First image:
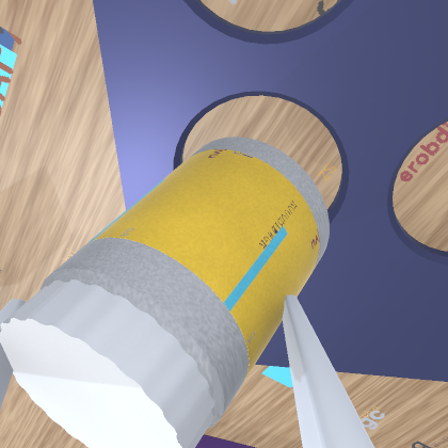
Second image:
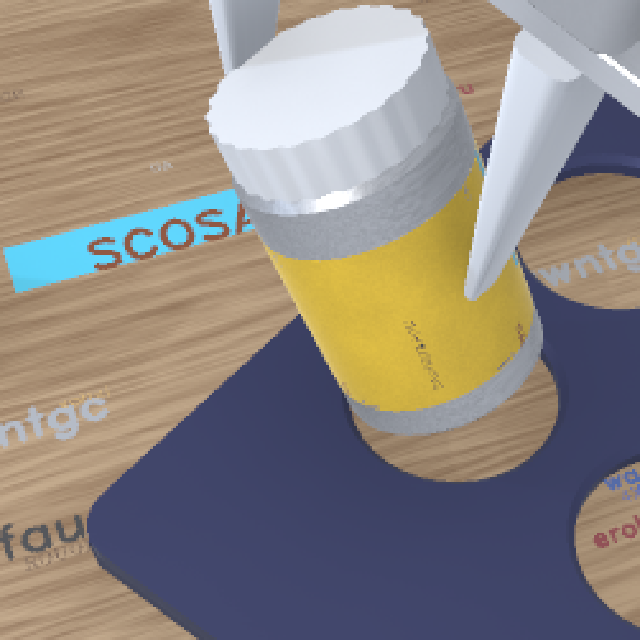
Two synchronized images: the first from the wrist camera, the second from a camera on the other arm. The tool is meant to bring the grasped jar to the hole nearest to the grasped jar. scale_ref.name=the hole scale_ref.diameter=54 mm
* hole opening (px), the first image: (259, 180)
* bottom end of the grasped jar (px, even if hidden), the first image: (255, 210)
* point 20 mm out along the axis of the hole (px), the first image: (253, 211)
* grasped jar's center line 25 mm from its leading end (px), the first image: (215, 256)
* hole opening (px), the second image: (455, 389)
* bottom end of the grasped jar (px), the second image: (445, 364)
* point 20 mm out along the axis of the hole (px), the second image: (455, 337)
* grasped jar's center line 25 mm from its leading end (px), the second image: (410, 286)
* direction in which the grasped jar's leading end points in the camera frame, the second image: [0.30, 0.58, 0.75]
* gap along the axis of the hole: 13.3 mm
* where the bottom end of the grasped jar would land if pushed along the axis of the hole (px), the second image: (445, 398)
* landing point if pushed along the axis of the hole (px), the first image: (259, 190)
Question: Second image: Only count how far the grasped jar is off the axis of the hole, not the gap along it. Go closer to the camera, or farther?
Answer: Farther.
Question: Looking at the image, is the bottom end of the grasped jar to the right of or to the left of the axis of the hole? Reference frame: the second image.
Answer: left
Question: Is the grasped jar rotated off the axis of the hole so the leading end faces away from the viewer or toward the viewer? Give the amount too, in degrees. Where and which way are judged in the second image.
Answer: 10° toward
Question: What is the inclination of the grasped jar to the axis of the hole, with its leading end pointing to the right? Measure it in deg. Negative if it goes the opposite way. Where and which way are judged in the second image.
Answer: 19
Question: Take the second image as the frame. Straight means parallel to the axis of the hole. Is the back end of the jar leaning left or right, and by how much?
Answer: Left, 19°
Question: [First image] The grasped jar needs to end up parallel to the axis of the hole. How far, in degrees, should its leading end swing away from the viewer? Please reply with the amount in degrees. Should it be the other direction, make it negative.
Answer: 7
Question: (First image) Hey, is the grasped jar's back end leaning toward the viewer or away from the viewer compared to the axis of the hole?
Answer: away
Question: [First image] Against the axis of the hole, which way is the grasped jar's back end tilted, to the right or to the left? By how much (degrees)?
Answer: 20° left
